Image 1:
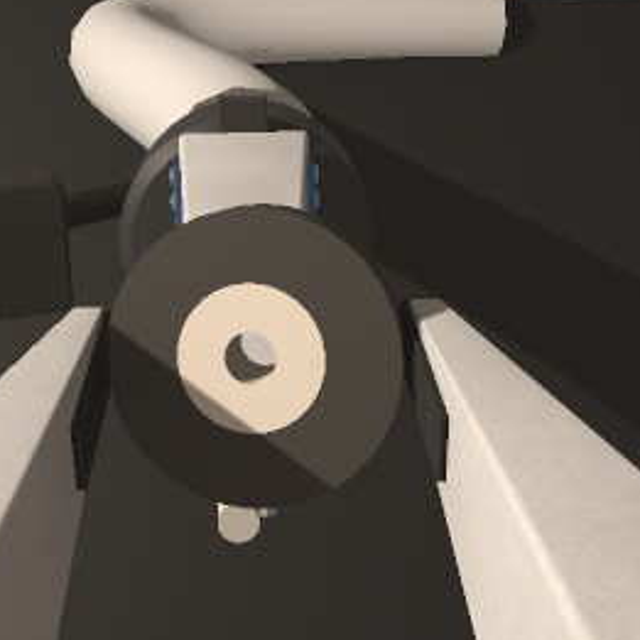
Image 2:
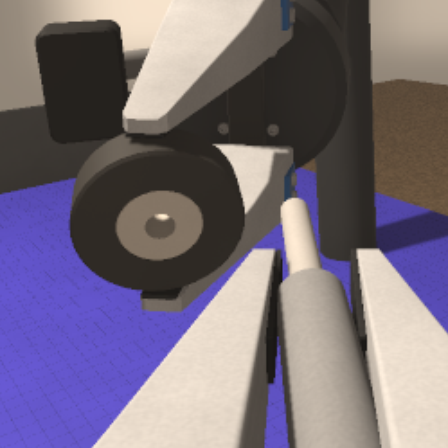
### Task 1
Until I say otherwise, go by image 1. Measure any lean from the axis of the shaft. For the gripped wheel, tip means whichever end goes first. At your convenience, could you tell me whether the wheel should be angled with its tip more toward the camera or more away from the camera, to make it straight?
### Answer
Toward
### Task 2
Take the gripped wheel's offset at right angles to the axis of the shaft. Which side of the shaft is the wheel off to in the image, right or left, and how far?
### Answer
Right, 4 mm
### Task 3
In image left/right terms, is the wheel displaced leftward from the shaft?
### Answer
No
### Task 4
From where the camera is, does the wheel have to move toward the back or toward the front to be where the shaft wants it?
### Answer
back
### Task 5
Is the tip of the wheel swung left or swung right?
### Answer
It's swung right.
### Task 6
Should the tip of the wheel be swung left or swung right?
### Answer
It should be swung left.
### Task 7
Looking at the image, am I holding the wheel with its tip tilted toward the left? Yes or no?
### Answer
No
